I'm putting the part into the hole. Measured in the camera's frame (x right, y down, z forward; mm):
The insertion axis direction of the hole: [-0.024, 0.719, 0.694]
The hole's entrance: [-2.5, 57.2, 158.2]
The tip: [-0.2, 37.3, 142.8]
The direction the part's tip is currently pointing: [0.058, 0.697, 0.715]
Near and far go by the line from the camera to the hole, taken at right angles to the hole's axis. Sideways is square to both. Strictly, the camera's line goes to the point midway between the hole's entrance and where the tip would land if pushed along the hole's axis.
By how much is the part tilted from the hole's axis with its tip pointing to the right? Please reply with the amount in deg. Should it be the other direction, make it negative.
5

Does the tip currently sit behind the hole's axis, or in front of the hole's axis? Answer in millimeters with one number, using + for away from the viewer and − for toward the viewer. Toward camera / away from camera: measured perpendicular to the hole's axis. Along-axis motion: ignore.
2.8

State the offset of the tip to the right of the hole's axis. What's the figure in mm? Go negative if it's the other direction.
1.6

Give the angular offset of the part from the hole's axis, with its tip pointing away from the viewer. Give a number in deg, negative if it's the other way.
2
